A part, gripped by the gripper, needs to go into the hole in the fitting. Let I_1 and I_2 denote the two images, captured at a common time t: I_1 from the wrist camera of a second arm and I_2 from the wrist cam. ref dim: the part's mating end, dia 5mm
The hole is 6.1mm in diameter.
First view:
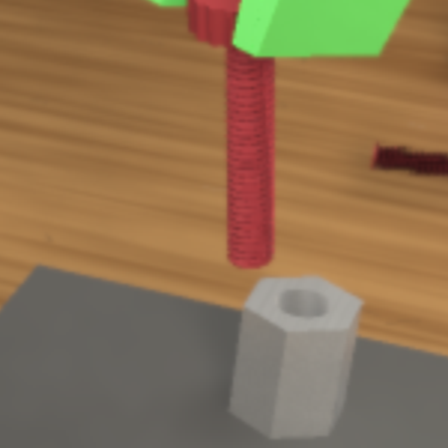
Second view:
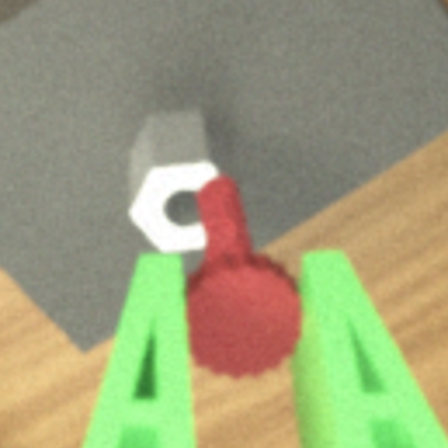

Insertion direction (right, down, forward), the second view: [0.01, -0.34, 0.94]
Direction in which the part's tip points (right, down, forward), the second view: [0.01, -0.19, 0.98]
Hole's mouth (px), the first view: (303, 303)

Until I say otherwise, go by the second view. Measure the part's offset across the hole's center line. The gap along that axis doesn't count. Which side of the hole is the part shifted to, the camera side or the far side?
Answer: The camera side, 5 mm.

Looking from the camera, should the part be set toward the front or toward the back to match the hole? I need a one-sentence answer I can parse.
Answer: It should be set toward the back.
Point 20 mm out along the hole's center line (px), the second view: (195, 307)
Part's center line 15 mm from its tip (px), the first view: (250, 135)
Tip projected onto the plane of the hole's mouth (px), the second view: (214, 169)

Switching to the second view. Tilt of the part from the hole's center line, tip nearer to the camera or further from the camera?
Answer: Further
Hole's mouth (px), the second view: (185, 208)
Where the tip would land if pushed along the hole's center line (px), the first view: (244, 301)
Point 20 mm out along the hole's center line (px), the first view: (330, 134)
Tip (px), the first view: (250, 257)
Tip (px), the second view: (218, 193)

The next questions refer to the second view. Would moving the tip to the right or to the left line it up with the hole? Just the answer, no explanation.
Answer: Left

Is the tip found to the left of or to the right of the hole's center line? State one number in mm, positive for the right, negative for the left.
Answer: 4

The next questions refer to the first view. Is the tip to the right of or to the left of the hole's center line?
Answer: Left

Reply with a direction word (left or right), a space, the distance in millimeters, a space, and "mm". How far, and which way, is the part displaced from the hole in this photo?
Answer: left 6 mm
